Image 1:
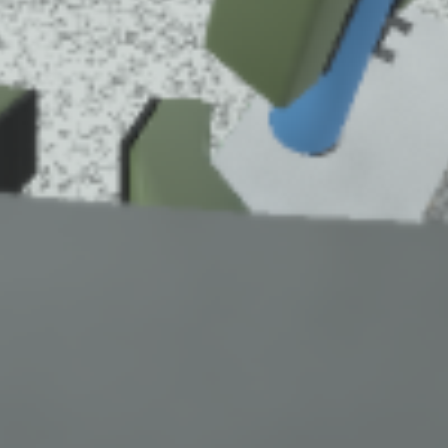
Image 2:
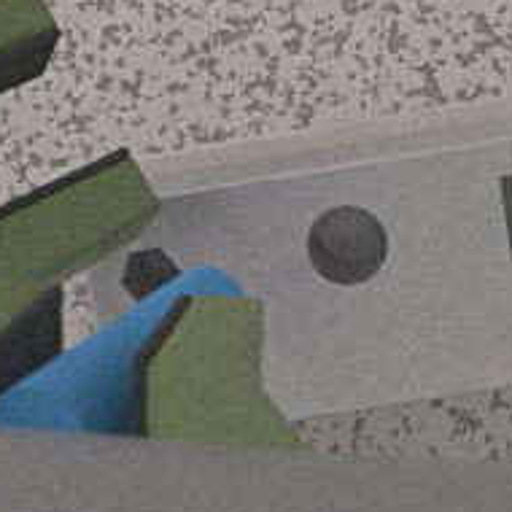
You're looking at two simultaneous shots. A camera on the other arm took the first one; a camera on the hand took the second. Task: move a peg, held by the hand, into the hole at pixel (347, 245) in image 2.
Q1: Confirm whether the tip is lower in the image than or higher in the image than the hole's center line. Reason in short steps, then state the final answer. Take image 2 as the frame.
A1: Tip at (207, 308), hole at (347, 245)
Gap along the axis ≈ 23.6 mm
Pushed straight in, it lands at (232, 270)
Its miss has a component of 25.0 px down in the image
Scale that way ≈ 6.58 px/mm
Offset = 25.0 / 6.58 = 3.8 mm
Final answer: Lower
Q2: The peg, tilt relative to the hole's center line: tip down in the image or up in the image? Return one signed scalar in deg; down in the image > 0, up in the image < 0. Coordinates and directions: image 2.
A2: +1
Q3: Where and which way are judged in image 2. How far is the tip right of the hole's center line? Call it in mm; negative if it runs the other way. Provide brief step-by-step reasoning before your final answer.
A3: Tip at (207, 308), hole at (347, 245)
Gap along the axis ≈ 23.6 mm
Pushed straight in, it lands at (232, 270)
Its miss has a component of 115.8 px left
Scale that way ≈ 6.67 px/mm
Offset = 115.8 / 6.67 = 17.4 mm
Final answer: -17.4
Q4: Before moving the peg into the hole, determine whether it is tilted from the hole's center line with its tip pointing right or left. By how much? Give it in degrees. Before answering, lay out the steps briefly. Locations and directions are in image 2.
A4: Tip at (207, 308)
50 mm back along its center line: (65, 419)
If it were straight, that would be at (130, 428)
The difference has a component of 65.9 px left
At about 9.49 px/mm, that's 65.9 / 9.49 = 6.9 mm
Its rear end leans asin(6.9 / 50) = 8° that way, so its tip points right
Final answer: 8° right
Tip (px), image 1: (305, 121)
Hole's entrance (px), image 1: (310, 128)
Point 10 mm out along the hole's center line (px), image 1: (324, 96)
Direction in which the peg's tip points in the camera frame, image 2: [0.11, -0.13, 0.98]
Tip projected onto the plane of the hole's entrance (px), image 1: (271, 199)
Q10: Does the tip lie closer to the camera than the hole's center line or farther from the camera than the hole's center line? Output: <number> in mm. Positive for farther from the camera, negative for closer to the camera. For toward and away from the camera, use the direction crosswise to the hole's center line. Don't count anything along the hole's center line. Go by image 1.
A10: -17.7
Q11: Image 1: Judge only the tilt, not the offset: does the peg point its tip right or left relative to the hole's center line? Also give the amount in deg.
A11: 3° right
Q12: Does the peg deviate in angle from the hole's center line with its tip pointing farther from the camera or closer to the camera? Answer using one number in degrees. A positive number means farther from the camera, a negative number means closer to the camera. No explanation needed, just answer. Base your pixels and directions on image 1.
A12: +7
